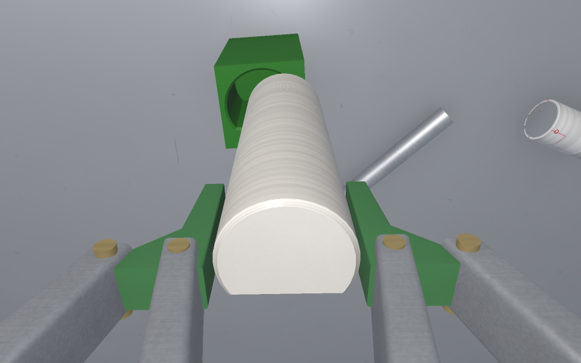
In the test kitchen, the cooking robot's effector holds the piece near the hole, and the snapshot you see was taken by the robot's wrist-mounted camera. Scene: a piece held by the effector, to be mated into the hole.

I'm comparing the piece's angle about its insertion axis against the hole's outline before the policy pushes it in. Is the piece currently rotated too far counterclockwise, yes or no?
No.
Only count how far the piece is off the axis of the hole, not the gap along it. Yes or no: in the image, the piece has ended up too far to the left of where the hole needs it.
No
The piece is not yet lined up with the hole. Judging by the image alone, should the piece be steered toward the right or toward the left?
Toward the left
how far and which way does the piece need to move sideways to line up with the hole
10 mm left
